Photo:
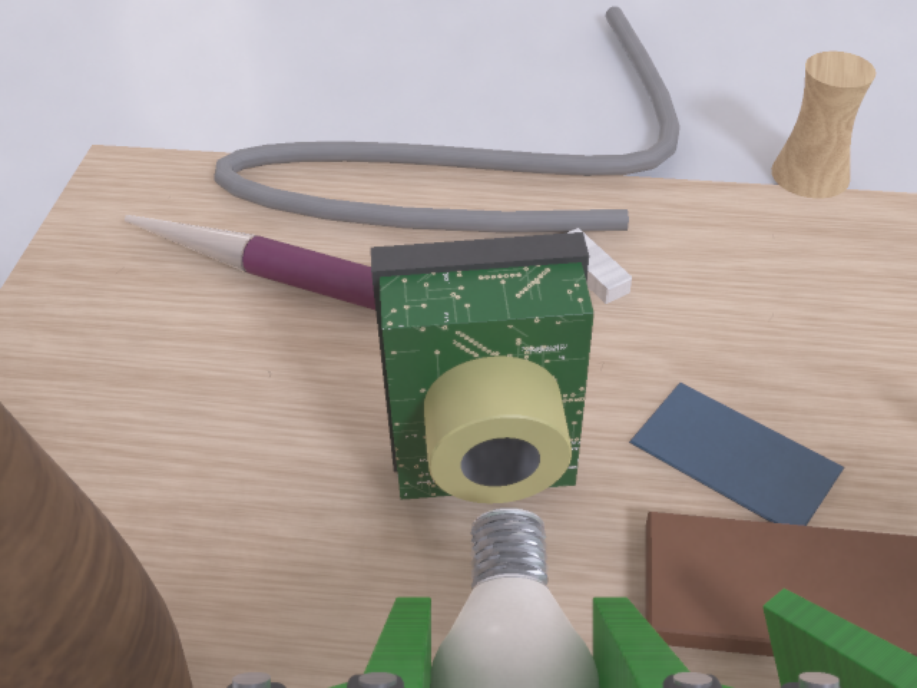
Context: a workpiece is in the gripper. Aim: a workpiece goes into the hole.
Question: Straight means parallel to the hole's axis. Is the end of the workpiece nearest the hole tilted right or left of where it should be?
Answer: right

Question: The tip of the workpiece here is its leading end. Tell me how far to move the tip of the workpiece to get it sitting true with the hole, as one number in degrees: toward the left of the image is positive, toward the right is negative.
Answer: 5°

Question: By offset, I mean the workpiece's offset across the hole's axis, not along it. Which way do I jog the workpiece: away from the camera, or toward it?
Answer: toward

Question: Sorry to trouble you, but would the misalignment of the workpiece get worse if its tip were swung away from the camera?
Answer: No

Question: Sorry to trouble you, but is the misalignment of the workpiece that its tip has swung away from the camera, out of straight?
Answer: No

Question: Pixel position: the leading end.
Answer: (507, 525)

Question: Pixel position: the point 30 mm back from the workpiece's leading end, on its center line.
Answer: (513, 685)

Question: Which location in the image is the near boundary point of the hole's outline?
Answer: (497, 438)

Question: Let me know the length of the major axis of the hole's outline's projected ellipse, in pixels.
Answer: 80 px

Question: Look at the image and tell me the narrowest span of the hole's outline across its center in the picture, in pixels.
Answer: 48 px

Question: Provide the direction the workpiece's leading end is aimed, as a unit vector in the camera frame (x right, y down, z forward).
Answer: [0.00, -0.77, 0.64]

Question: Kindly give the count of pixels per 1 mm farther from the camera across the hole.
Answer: 3.1

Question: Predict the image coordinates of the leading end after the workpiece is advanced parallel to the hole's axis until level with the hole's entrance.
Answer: (500, 469)

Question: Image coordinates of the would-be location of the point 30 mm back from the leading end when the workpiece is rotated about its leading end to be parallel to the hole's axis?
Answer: (529, 679)

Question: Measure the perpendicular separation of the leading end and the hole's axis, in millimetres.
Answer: 2 mm
